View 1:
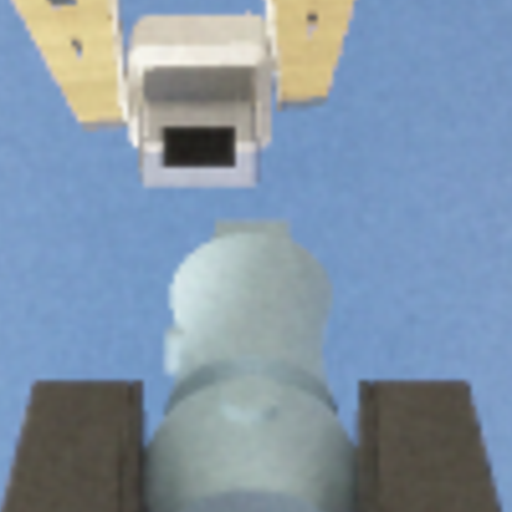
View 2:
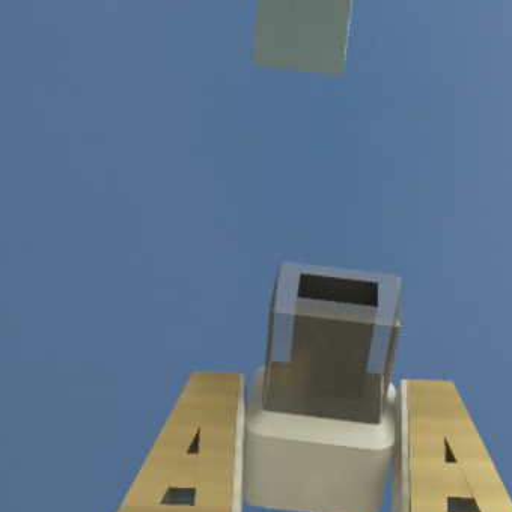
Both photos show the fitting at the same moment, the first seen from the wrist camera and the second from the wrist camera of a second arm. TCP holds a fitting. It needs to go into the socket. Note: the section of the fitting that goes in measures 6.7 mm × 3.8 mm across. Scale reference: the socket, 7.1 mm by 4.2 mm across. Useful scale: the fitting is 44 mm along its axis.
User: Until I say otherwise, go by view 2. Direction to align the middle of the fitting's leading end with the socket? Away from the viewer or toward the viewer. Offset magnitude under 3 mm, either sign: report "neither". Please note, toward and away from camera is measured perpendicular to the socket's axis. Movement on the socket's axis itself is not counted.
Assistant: neither
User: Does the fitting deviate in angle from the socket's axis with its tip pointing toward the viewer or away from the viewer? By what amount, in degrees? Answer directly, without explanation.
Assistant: toward, 5°
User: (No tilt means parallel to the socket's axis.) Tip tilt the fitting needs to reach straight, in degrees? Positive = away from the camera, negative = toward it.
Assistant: +5°
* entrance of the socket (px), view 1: (197, 147)
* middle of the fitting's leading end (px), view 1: (252, 237)
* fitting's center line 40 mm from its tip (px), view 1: (250, 500)
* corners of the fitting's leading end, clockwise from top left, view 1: (214, 218), (290, 218), (289, 255), (214, 255)
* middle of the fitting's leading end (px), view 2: (299, 65)
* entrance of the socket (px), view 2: (338, 289)
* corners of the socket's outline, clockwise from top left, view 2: (300, 273), (378, 282), (377, 307), (296, 297)
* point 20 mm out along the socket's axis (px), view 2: (370, 53)
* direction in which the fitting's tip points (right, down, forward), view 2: [-0.09, 0.81, 0.58]
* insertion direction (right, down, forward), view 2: [-0.08, 0.75, 0.66]
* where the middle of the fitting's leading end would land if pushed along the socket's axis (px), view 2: (281, 275)
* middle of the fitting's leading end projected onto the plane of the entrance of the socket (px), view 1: (252, 159)
